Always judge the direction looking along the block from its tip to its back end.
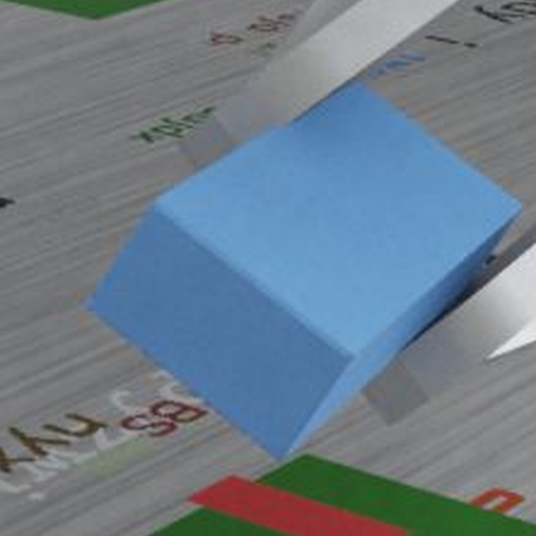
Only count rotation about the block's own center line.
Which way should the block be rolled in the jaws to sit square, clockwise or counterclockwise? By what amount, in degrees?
clockwise, 16.9 degrees
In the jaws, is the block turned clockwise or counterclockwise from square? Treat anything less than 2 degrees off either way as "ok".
counterclockwise
